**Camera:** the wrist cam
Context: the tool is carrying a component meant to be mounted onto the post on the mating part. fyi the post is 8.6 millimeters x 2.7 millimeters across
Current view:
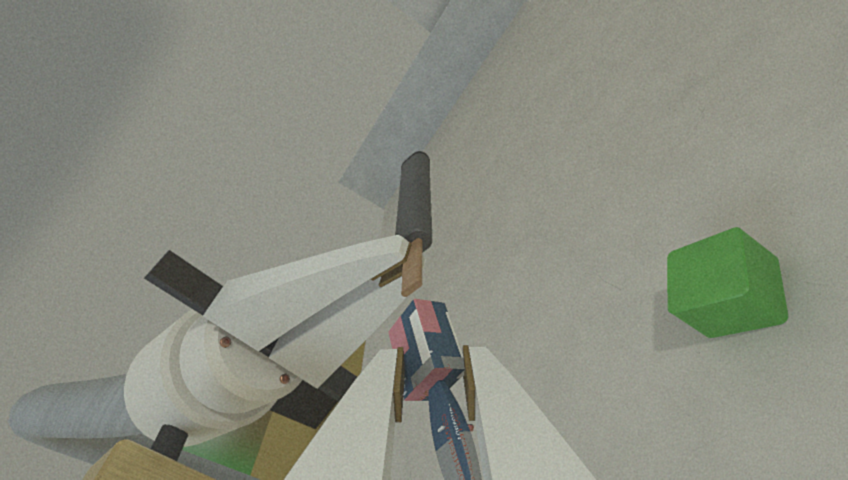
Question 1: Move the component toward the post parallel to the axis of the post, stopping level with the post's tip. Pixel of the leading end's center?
[416, 290]

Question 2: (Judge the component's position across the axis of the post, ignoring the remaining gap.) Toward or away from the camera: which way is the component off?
Away from the camera

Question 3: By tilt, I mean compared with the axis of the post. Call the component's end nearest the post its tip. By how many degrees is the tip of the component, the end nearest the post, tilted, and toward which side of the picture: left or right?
15° to the left

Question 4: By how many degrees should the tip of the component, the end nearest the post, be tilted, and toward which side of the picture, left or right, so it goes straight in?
15° to the right

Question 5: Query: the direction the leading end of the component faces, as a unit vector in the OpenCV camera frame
[-0.25, -0.70, 0.66]

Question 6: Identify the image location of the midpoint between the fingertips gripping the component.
[433, 360]

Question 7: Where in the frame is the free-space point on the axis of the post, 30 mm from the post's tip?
[409, 358]

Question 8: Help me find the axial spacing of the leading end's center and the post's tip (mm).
13

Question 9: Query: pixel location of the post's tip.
[411, 289]

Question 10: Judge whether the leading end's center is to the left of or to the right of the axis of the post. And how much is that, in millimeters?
2 mm right

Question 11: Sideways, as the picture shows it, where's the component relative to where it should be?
Too far right

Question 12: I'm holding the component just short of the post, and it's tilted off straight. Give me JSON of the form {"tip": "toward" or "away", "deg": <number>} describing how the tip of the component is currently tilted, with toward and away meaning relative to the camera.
{"tip": "toward", "deg": 14}

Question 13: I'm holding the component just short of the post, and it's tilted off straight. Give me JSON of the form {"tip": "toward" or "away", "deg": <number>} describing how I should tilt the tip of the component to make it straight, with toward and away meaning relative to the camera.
{"tip": "away", "deg": 14}

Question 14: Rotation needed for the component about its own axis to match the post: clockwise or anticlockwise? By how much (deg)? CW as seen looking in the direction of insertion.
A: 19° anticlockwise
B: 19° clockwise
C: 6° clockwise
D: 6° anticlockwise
B

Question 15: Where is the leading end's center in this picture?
[416, 317]

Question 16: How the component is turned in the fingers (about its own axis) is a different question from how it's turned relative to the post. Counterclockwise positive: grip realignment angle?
+32°

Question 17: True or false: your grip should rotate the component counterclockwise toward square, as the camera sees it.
True

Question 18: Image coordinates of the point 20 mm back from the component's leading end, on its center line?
[433, 376]

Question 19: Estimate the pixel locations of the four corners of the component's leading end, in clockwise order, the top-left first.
[413, 297], [445, 302], [418, 334], [387, 332]
